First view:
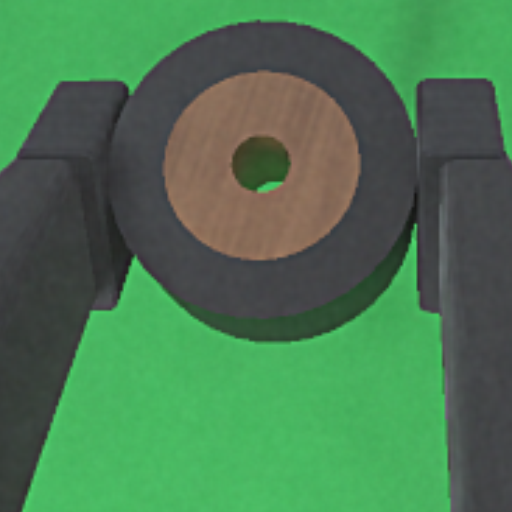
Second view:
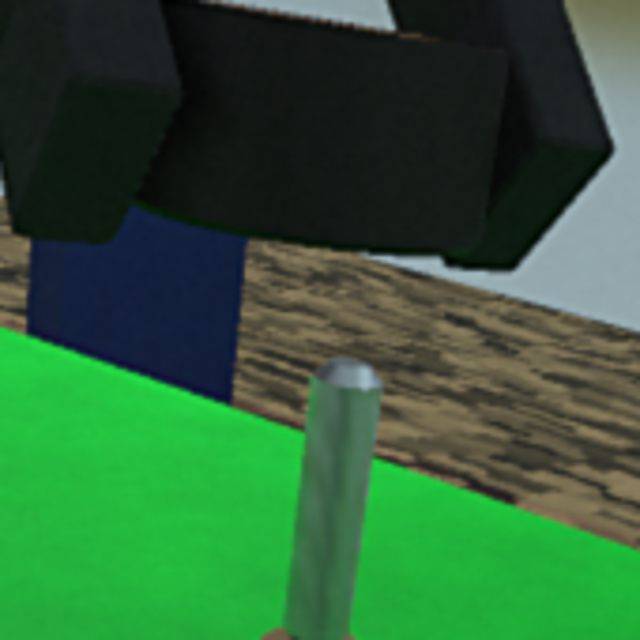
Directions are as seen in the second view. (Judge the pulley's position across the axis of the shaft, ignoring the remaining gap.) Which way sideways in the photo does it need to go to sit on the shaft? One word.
right
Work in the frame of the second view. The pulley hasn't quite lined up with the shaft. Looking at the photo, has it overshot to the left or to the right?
It has overshot to the left.
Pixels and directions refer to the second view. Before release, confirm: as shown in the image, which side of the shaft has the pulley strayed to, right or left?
Left
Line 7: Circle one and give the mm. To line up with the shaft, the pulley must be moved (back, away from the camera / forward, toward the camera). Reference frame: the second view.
Forward, toward the camera, 16.4 mm
